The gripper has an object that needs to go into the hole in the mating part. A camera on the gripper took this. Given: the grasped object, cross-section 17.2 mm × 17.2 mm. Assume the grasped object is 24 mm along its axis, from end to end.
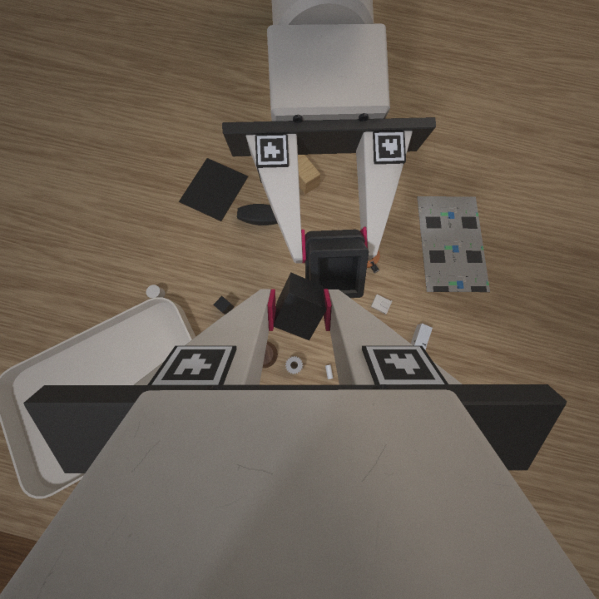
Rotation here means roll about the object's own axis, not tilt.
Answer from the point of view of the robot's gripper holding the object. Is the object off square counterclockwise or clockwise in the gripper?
Clockwise

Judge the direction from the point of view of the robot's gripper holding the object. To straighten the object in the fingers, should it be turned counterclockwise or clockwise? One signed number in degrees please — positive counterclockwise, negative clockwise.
25

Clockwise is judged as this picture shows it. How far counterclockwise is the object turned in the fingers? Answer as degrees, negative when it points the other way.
-25
